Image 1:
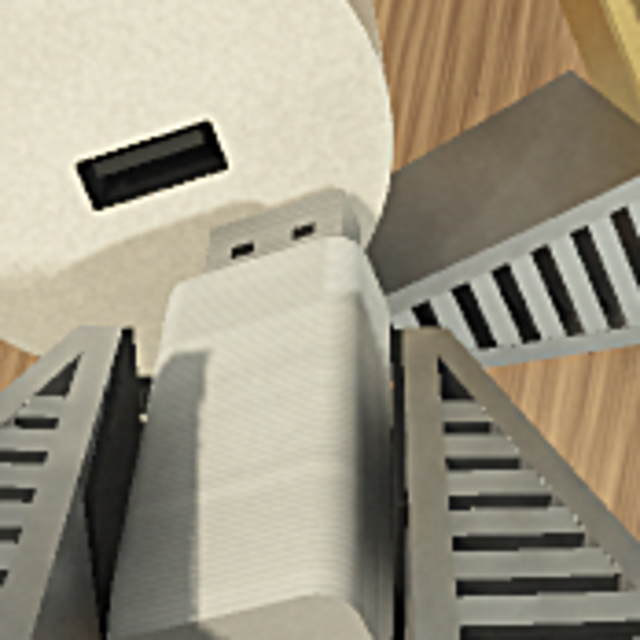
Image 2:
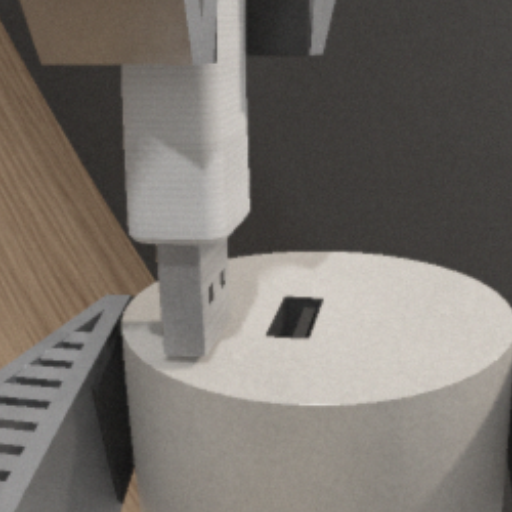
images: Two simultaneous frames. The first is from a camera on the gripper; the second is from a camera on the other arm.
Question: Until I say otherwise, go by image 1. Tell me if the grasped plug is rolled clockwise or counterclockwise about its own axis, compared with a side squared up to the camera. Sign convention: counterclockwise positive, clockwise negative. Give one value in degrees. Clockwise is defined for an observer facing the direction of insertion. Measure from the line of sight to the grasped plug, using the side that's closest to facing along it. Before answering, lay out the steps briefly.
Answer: Across its tip, its midline runs from (220, 248) to (352, 207)
Square to the camera, that would run from (215, 221) to (356, 234)
So it's rolled about 26° counterclockwise
Final answer: 26
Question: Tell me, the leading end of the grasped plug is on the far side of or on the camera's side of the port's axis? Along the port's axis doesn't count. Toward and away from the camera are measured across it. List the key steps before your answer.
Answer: Image 1: tip at (285, 228), port at (151, 166)
Image 2: tip at (199, 336), port at (296, 316)
Let g be the gap along the axis, d the offset away from image 1's camera, and s the offset to the right in image 1
s ≈ 11.7 mm
In image 1 it looks 3.2 mm out along the axis: 0.43 g + 0.9 d - 0.09 s = 3.2
In image 2 it looks -2.2 mm out along the axis: 0.92 g + 0.22 d - 0.32 s = -2.2
Solving: g = 0.6 mm, d = 4.4 mm
Final answer: far side
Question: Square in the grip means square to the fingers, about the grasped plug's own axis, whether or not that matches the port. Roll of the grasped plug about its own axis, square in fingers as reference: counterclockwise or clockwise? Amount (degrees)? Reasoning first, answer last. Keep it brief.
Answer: Across its tip, its midline runs from (220, 248) to (352, 207)
Square in the fingers, that would run from (215, 228) to (357, 228)
So it's rolled about 20° counterclockwise
Final answer: counterclockwise, 20°
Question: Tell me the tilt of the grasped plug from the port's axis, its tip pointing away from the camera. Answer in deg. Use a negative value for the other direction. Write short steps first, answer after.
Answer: If it were straight, the grasped plug would be seen about 27° from end-on
It's seen about 30° from end-on
Its rear end leans 30 - 27 = 3° away from the camera, so its tip points towards the camera
Final answer: -3
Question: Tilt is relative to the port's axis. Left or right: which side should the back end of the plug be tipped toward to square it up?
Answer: Right
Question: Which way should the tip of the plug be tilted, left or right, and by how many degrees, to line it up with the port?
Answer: Left, 3 degrees
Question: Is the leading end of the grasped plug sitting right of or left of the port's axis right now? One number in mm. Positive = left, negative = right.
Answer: -11.7
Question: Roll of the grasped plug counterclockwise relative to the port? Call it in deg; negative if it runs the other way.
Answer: 1
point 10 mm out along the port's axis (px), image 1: (141, 220)
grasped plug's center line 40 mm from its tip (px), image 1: (257, 541)
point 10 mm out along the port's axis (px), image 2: (295, 232)
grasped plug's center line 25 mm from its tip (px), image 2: (187, 100)
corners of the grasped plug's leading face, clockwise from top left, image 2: (192, 317), (231, 319), (206, 357), (163, 355)
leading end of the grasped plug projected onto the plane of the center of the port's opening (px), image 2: (199, 341)
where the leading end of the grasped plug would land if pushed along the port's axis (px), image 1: (285, 225)
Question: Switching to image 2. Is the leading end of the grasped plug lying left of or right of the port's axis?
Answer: left
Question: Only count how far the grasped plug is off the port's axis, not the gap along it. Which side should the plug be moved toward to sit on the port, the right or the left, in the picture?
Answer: right
